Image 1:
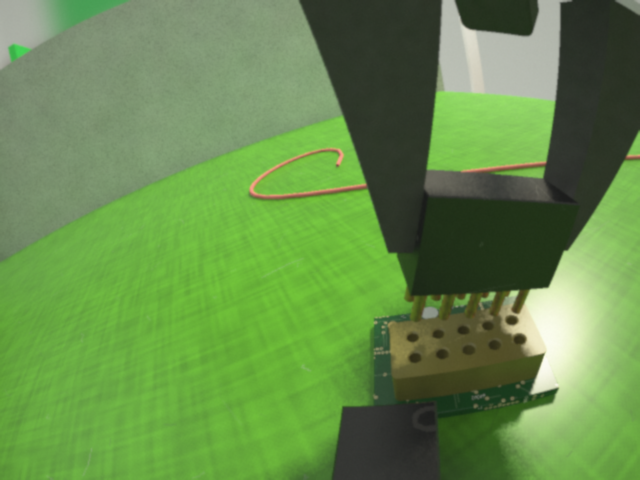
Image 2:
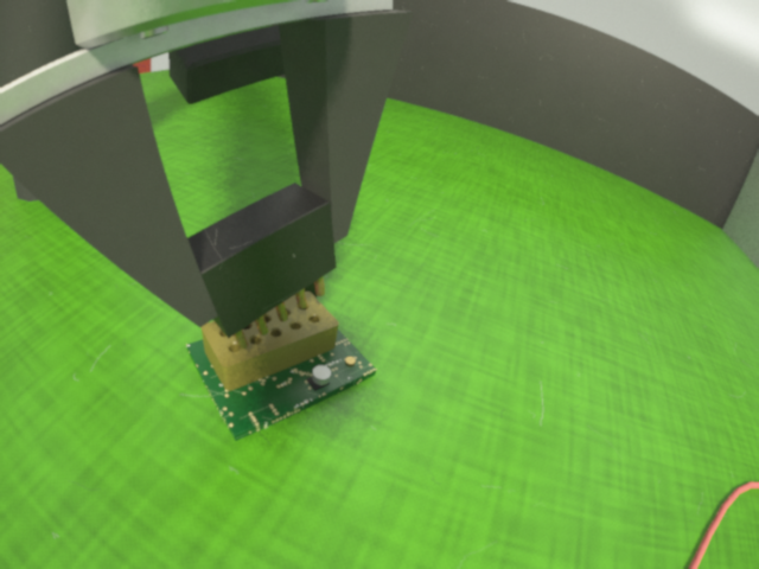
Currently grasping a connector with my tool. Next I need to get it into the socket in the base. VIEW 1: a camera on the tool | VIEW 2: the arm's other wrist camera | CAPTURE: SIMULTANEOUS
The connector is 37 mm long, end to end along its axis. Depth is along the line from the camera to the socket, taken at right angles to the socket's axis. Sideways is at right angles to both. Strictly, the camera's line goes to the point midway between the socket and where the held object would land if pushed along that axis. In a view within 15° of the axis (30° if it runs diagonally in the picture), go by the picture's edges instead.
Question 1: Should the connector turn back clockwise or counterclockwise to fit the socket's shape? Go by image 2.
clockwise

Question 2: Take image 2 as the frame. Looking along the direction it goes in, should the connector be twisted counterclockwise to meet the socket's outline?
No.

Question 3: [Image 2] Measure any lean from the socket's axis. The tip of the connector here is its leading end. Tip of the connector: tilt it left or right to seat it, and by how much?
Left by 12°

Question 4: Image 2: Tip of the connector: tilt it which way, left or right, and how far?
12° to the left

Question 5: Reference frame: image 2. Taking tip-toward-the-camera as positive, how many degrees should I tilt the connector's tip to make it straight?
7 degrees

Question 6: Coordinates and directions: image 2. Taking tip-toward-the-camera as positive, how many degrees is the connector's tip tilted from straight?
-7 degrees

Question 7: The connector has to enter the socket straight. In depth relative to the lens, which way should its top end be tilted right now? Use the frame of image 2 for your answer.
Away from the lens

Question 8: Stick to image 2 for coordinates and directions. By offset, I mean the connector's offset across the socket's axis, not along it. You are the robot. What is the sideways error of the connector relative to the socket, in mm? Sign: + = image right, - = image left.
+2.0 mm

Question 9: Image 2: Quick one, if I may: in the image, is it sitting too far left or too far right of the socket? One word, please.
right

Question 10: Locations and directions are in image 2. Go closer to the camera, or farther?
Farther.
